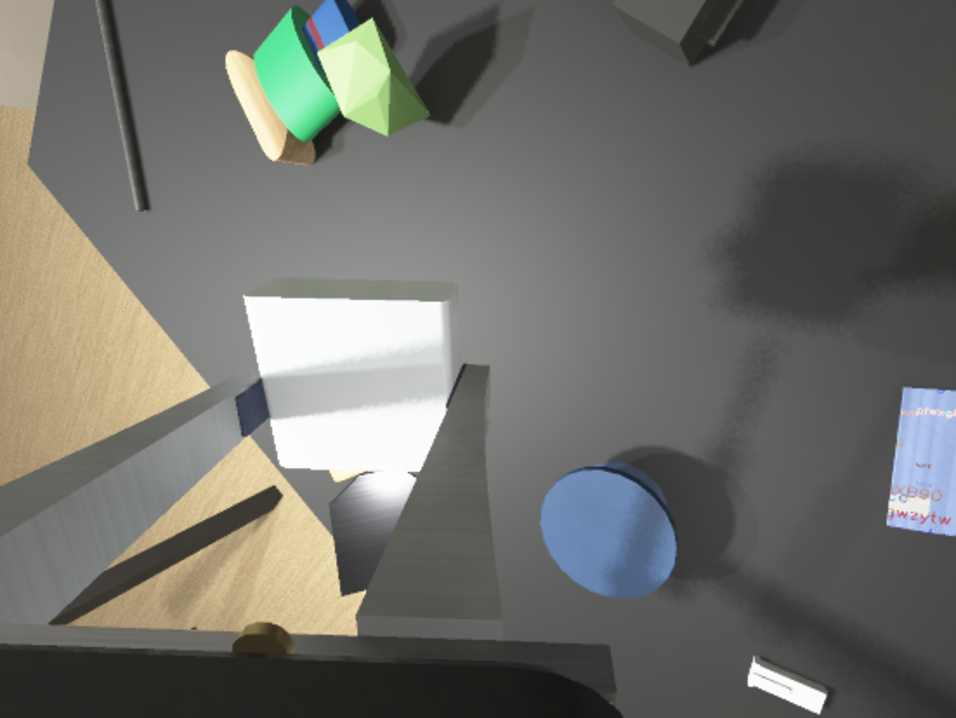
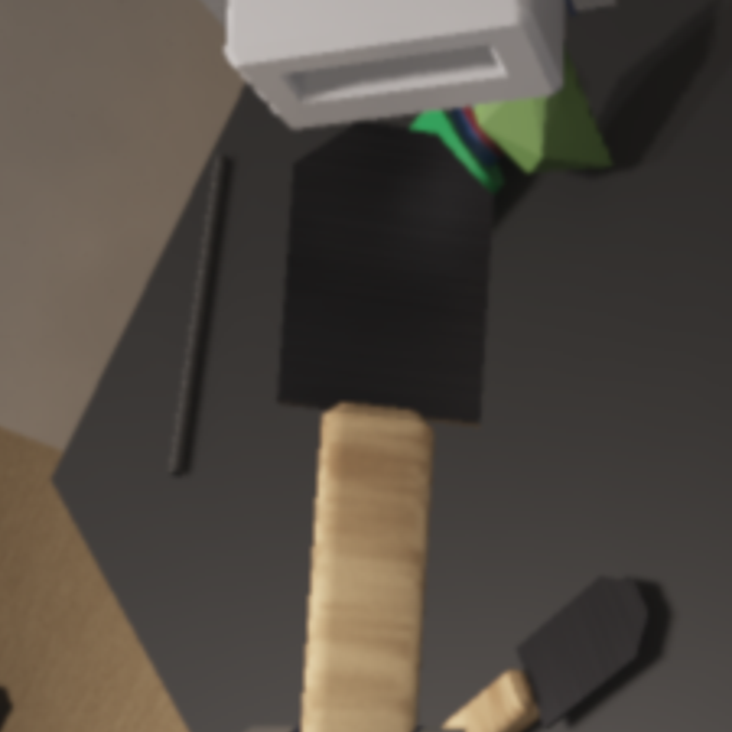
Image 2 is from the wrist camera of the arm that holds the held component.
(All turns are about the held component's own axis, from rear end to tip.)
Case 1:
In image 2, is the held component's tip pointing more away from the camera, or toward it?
away
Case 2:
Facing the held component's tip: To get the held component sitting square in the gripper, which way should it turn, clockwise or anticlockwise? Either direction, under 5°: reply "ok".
clockwise
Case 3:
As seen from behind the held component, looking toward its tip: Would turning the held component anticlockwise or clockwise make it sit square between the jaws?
anticlockwise
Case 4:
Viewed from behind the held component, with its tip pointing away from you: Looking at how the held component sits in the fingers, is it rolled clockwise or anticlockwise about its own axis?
clockwise
